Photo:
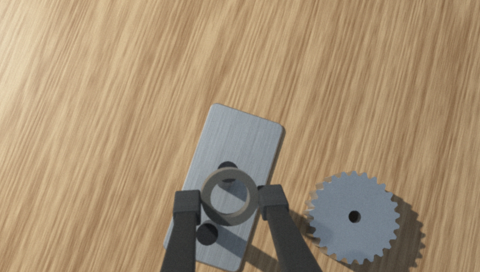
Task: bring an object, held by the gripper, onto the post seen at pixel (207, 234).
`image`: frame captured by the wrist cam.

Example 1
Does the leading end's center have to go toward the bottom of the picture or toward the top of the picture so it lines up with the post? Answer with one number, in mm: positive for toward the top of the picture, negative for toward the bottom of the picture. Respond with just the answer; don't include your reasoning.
-16.3

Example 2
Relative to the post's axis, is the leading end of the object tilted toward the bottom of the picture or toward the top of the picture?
Up

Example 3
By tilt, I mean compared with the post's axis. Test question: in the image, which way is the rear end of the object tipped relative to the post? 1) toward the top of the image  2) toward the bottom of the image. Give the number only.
2
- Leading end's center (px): (228, 194)
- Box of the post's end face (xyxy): [196, 223, 218, 245]
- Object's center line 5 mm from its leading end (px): (230, 197)
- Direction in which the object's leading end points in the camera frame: [-0.16, -0.08, 0.98]

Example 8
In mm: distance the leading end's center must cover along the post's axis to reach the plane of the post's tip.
Can't tell exactly when looking along the axis: about 6 to 27 mm. A side view would settle it.
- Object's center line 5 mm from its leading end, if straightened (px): (228, 194)
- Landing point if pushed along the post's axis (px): (227, 195)
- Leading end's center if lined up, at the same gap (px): (206, 235)
